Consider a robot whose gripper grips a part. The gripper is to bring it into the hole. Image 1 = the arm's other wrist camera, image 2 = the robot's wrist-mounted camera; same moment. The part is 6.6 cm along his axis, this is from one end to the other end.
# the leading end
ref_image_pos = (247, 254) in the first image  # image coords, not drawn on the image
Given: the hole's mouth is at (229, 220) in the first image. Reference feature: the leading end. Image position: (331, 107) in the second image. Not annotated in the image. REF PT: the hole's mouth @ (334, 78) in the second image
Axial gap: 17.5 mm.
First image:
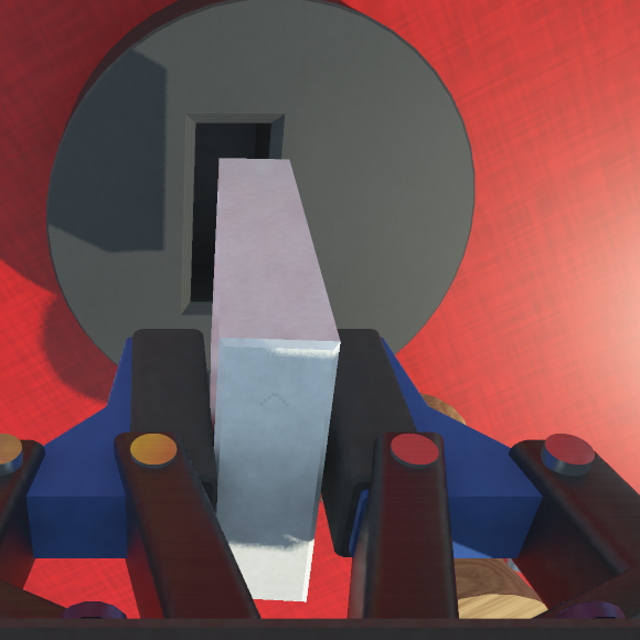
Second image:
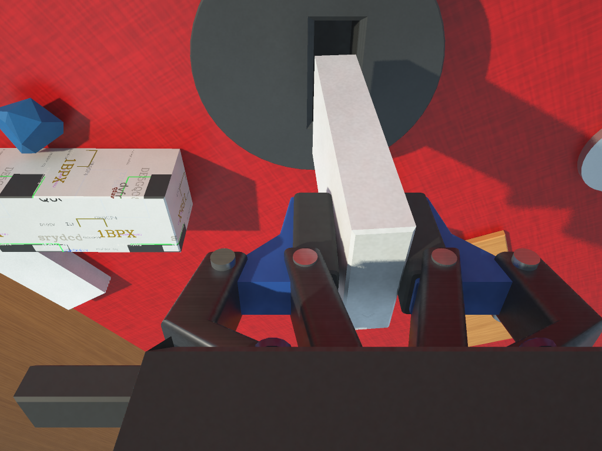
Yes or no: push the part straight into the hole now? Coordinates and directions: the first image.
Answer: No. Swing the part's rear end 4 degrees right, pivoting on its leading end. Shift the part 1.5 mm left. Then push it straight in.
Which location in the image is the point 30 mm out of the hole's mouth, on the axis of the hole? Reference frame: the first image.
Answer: (246, 282)
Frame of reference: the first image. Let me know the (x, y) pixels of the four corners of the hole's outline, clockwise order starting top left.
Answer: (196, 125), (272, 125), (259, 305), (190, 305)
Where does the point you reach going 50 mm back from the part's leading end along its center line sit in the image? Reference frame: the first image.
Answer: (260, 404)
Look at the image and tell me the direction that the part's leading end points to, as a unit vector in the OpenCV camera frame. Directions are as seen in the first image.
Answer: [0.08, -0.50, 0.86]
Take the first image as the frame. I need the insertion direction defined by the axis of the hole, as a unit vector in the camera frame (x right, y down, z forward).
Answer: [0.00, -0.50, 0.86]
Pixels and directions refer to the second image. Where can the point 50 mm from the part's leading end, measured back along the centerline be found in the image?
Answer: (359, 227)
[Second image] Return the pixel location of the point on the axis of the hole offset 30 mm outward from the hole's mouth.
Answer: (339, 130)
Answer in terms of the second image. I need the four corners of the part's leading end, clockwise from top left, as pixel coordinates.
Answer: (316, 56), (353, 55), (344, 149), (314, 150)
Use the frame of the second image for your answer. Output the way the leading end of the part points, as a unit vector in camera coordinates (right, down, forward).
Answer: [-0.08, -0.72, 0.69]
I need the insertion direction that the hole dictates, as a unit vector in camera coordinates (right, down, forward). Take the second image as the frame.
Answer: [0.00, -0.72, 0.69]
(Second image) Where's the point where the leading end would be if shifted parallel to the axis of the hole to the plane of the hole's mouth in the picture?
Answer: (329, 78)
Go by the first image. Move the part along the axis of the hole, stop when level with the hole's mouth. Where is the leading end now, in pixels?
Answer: (238, 220)
